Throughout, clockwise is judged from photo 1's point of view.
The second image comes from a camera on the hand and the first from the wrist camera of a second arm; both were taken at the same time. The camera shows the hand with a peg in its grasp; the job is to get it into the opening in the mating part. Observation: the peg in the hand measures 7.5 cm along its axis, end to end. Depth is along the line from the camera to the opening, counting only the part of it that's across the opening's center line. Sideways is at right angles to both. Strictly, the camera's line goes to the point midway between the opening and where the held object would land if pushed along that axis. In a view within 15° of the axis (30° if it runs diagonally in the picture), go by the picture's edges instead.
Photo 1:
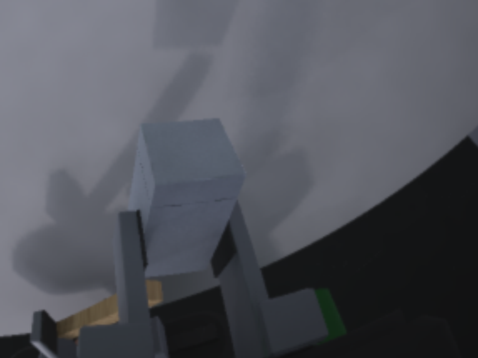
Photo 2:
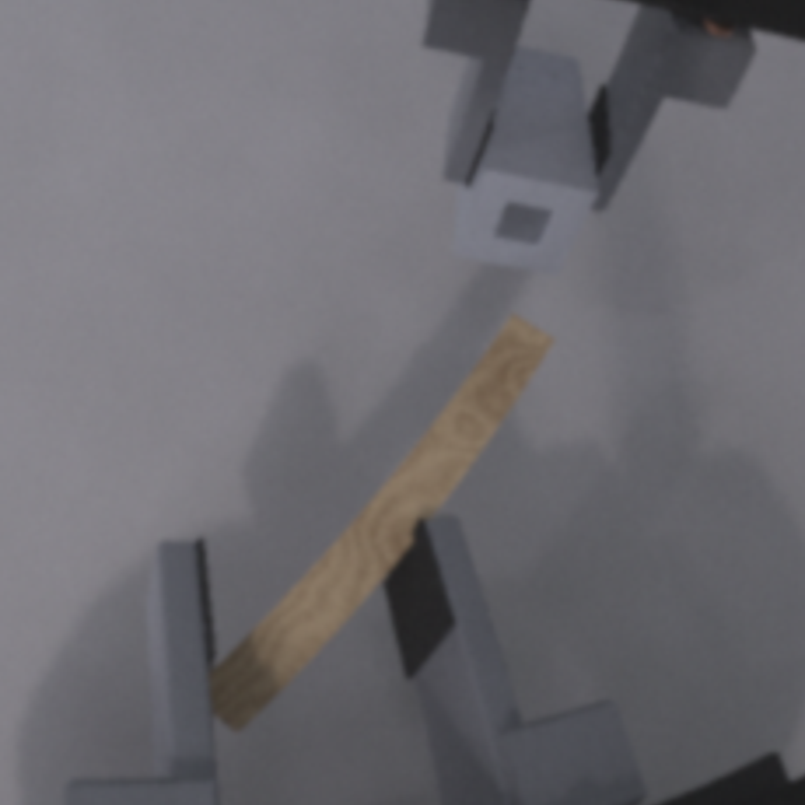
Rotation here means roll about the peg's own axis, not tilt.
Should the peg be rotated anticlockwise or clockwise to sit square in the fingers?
Anticlockwise
